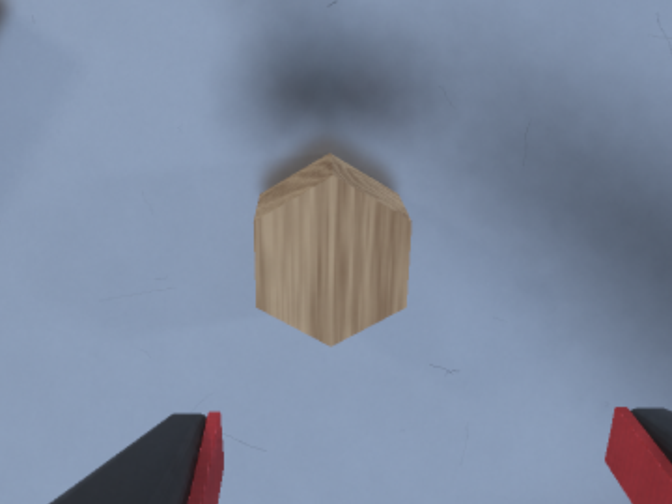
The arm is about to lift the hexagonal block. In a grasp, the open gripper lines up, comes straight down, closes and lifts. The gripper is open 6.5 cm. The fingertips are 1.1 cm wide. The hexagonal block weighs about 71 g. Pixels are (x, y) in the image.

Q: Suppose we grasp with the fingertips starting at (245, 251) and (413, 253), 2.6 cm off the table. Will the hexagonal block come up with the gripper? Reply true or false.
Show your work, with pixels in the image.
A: Way in: clear.
The fingers overlap it by 1.6 cm from their tips.
Width at the pads: 5.6 cm
Once gripped, the pads press on it head-on.
Weight: about 71 g
Center of mass: (330, 248), 0.1 cm horizontally from the middle of where it's gripped
The pads can hold that.
Answer: true
